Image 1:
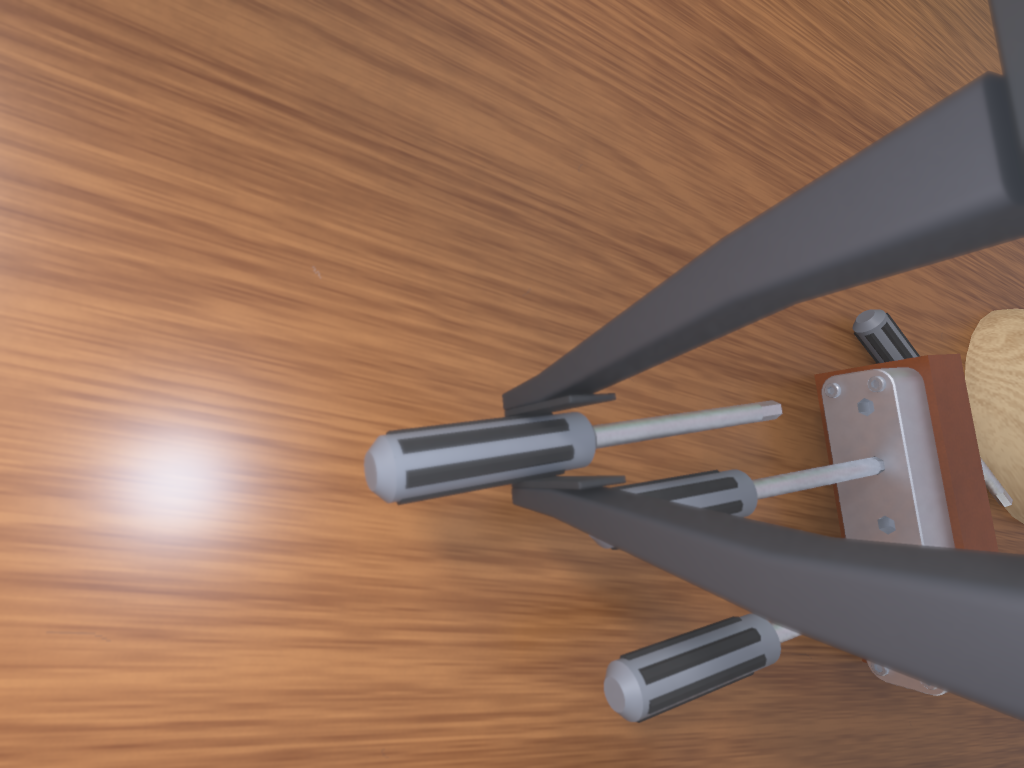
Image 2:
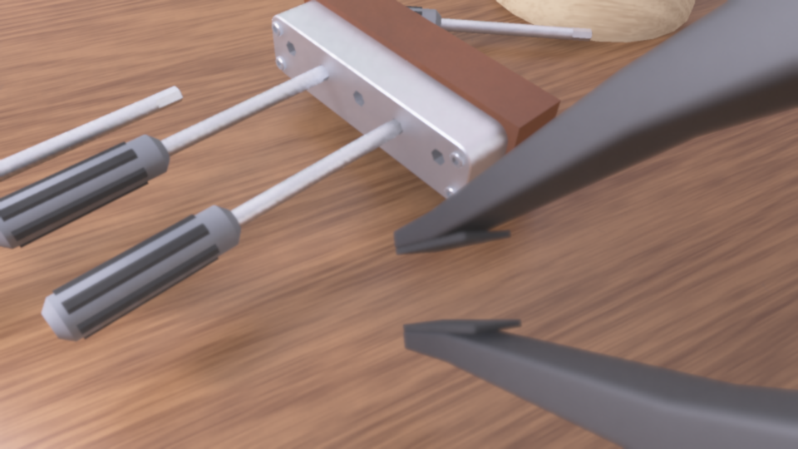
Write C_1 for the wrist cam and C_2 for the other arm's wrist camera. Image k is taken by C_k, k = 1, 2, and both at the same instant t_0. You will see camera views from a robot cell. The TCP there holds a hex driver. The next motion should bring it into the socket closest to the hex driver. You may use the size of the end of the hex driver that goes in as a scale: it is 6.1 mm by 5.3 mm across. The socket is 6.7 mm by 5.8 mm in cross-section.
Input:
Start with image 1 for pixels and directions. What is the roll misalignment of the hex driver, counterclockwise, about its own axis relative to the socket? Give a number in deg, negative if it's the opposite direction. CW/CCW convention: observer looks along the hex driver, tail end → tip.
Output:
0
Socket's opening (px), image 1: (865, 407)
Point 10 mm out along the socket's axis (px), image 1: (849, 409)
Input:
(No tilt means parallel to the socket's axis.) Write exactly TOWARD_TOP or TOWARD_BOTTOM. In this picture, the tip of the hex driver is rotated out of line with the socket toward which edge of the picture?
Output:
TOWARD_TOP
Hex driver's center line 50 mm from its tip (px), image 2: (45, 151)
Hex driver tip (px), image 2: (179, 93)
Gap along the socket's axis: 50 mm
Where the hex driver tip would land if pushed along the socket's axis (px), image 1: (864, 400)
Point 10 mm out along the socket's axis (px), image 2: (271, 57)
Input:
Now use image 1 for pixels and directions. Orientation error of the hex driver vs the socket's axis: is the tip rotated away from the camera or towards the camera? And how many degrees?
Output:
Away, 1°
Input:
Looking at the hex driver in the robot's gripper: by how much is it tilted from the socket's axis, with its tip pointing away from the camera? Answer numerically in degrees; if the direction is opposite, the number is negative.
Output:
+1
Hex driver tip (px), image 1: (774, 409)
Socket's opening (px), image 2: (291, 48)
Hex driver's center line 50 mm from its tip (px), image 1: (663, 426)
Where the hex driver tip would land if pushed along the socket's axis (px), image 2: (287, 45)
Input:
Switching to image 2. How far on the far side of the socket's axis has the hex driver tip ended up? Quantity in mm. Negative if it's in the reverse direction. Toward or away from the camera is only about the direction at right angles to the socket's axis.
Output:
+2
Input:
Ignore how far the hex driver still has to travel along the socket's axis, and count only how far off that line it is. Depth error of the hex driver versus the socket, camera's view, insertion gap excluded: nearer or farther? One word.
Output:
farther
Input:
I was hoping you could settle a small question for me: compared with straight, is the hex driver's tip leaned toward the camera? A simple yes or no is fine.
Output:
No
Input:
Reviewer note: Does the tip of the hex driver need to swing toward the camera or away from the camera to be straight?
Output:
The tip needs to swing 2° toward the camera.
